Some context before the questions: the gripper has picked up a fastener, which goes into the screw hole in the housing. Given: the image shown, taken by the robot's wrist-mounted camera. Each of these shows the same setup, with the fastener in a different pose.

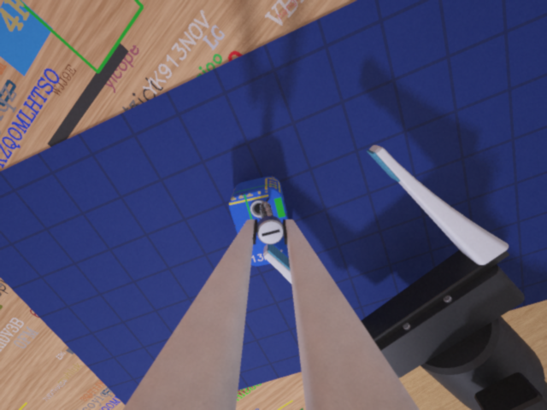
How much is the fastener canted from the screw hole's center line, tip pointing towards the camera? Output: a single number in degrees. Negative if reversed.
-1
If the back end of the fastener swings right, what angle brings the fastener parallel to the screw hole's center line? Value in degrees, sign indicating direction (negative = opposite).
-5
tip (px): (265,207)
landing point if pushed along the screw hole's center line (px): (265,204)
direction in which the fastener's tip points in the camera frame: [-0.10, -0.37, 0.92]

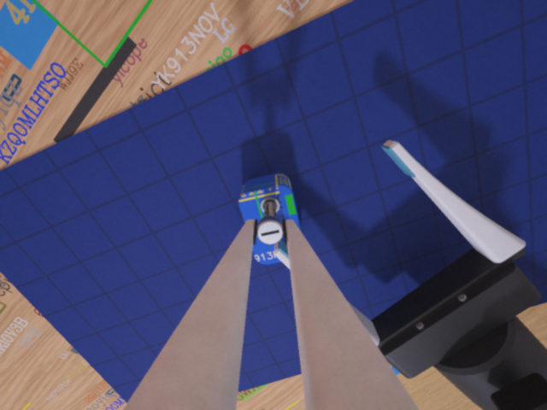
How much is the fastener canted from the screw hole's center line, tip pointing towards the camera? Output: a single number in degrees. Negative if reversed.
0
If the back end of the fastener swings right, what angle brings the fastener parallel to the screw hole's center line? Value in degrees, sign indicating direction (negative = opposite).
0
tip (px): (270,206)
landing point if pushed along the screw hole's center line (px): (270,206)
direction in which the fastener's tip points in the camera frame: [-0.01, -0.38, 0.92]

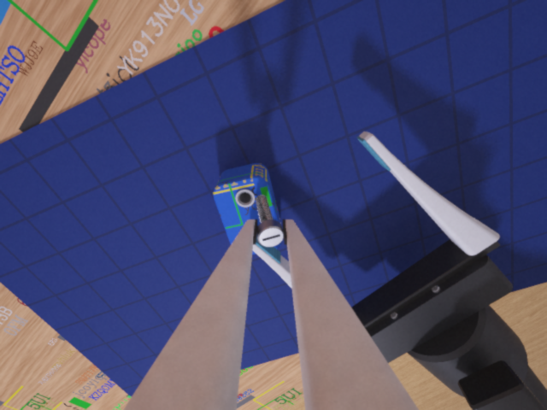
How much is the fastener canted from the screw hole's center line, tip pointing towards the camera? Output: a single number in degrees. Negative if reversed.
+8
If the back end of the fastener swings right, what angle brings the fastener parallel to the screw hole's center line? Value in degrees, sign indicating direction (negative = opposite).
-10
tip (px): (261,199)
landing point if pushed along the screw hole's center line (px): (261,199)
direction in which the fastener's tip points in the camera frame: [-0.18, -0.57, 0.80]

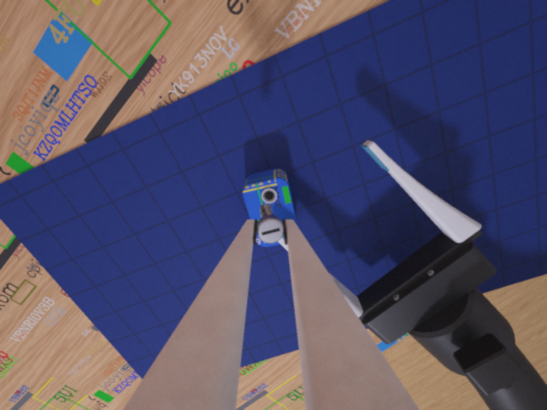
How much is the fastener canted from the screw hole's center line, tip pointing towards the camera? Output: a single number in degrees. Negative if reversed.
-4
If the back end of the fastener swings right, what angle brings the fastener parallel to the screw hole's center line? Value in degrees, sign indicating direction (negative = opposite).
-5
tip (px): (265,208)
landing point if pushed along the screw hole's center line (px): (265,191)
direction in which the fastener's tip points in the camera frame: [-0.10, -0.32, 0.94]
